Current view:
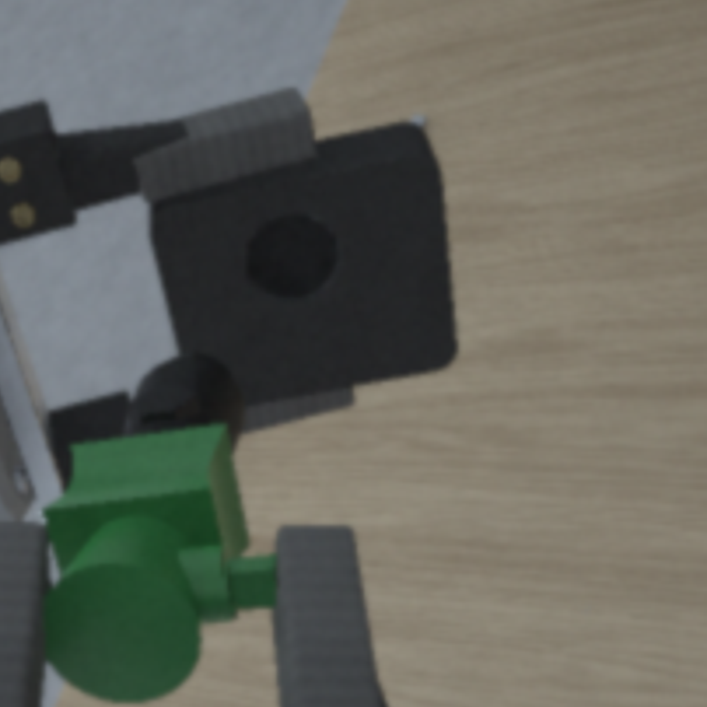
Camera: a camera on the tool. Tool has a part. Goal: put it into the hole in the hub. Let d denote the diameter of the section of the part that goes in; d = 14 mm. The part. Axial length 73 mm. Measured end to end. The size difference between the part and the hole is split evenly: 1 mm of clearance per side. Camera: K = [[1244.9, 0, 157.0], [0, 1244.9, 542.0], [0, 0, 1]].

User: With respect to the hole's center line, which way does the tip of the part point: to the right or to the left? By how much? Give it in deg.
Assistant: 6.3° right
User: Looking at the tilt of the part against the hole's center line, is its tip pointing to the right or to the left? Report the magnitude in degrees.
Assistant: 6.3° right
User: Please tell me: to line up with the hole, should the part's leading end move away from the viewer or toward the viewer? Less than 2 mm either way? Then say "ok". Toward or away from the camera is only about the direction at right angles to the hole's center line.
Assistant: toward
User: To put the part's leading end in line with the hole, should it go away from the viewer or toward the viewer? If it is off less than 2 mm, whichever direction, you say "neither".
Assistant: toward
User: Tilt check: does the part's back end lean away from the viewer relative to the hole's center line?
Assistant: no
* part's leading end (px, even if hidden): (194, 391)
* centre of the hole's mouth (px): (292, 259)
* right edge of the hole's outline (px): (338, 254)
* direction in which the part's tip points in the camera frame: [0.14, -0.48, 0.86]
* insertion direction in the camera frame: [0.02, -0.62, 0.78]
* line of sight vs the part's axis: 23.2°
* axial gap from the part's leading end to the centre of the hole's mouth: 27.5 mm
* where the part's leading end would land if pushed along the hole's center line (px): (193, 310)
